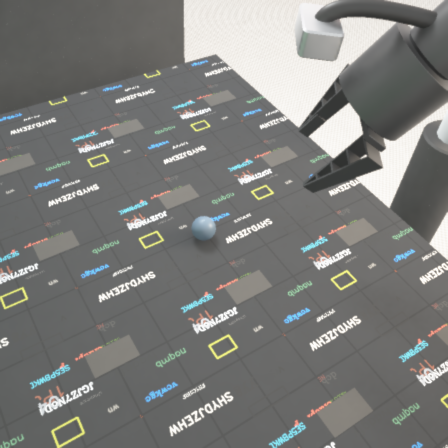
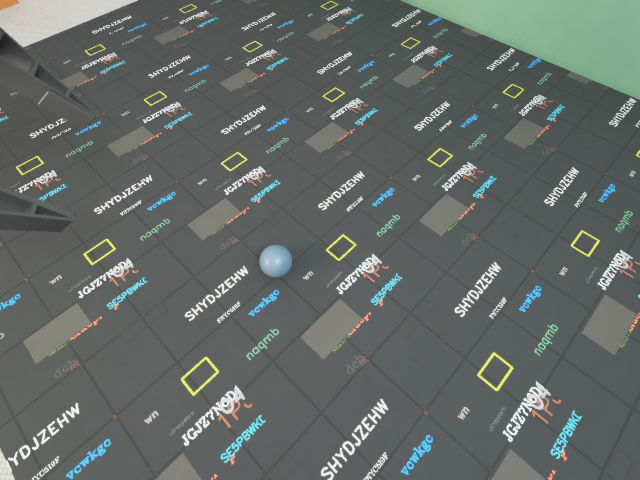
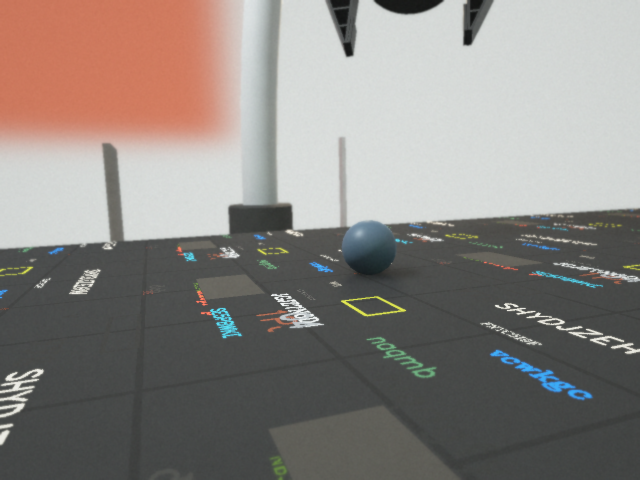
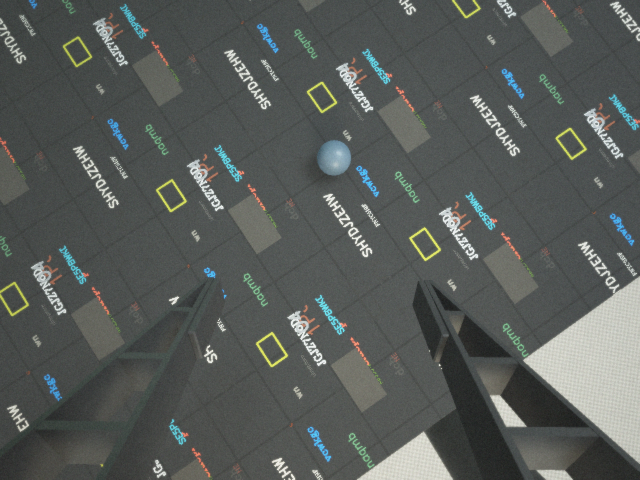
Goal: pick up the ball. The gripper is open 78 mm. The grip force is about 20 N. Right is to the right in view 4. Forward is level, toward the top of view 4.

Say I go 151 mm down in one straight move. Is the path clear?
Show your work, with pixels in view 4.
Path of the gripper's tip: (318, 291) to (319, 273)
Height above the table: 146 mm to -5 mm
After 143 mm, a finger hits the table at (271, 279).
Answer: No
